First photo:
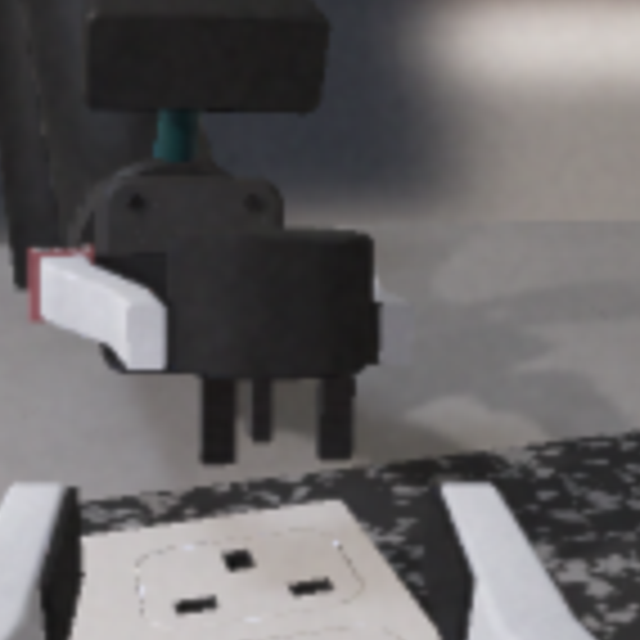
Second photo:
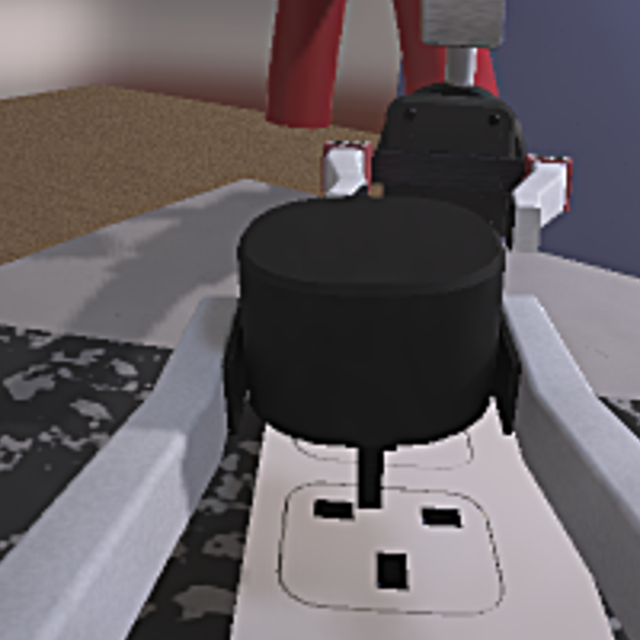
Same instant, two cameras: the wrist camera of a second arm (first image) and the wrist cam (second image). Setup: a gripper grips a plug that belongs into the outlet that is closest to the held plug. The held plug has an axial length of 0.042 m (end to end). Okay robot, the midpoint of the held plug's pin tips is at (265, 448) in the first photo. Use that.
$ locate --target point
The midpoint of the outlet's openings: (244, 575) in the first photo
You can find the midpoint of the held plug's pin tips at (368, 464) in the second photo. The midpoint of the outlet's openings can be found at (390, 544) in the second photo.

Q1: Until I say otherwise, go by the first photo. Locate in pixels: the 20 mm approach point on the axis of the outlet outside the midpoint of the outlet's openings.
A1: (236, 480)

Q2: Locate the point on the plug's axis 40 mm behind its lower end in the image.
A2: (269, 241)

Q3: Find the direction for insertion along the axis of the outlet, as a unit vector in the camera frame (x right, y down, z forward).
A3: [0.09, 0.93, 0.34]

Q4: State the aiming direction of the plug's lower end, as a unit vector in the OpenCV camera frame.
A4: [-0.01, 0.96, 0.27]

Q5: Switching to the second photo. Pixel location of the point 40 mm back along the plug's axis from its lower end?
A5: (371, 246)

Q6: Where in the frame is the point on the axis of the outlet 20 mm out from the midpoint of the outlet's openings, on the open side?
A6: (405, 462)

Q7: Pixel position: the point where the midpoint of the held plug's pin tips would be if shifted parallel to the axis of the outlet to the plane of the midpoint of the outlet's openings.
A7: (353, 563)

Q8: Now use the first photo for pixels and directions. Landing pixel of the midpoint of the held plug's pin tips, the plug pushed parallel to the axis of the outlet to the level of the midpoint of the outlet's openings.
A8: (274, 557)

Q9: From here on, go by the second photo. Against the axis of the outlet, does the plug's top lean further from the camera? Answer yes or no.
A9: No

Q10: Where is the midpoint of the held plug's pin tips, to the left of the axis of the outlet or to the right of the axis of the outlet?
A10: Left

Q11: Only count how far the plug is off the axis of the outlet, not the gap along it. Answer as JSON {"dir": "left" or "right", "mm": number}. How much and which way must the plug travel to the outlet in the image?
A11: {"dir": "right", "mm": 6}

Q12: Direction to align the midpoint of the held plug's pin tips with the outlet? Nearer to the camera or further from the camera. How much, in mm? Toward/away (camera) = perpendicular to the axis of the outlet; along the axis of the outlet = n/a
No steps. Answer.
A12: Further, 7 mm

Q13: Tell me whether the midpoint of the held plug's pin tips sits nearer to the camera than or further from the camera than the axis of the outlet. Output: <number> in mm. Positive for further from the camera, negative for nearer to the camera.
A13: -7

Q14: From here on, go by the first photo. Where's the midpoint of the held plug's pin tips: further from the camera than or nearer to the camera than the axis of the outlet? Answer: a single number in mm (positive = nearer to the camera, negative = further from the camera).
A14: -7
